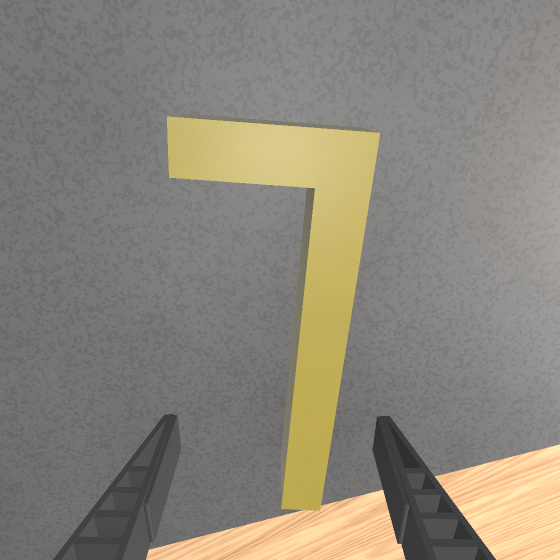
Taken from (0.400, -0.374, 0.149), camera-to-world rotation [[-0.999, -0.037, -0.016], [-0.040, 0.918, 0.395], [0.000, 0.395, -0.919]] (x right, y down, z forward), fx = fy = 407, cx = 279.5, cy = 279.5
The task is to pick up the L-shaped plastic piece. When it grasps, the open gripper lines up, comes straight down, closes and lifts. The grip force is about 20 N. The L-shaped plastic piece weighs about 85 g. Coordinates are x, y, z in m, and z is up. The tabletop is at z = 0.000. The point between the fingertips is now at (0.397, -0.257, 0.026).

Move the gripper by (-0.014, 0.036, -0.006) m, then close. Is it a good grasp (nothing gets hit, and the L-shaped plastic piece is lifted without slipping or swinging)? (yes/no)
yes

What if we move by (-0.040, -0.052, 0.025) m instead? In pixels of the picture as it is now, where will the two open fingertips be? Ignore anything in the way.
(290, 360) and (555, 362)

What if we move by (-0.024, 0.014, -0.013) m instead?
(244, 435) and (419, 437)
